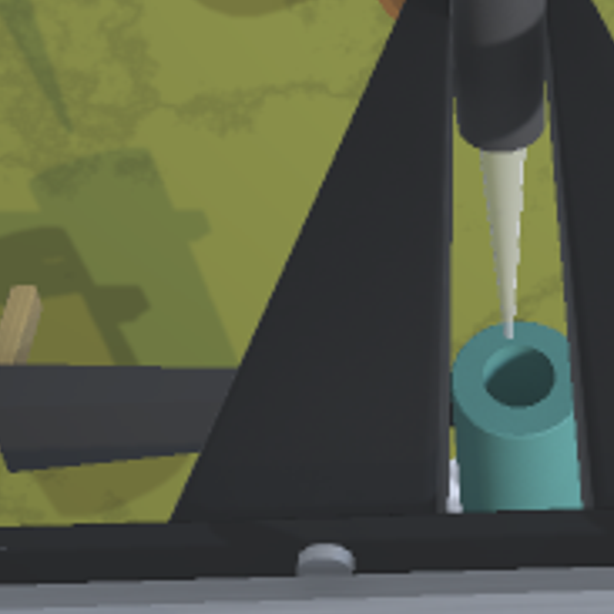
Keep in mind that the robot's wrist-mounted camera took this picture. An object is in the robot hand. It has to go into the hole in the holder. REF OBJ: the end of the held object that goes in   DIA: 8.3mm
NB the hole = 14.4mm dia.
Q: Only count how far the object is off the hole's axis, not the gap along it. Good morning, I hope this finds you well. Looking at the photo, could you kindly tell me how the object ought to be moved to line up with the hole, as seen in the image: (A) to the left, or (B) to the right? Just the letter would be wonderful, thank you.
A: B
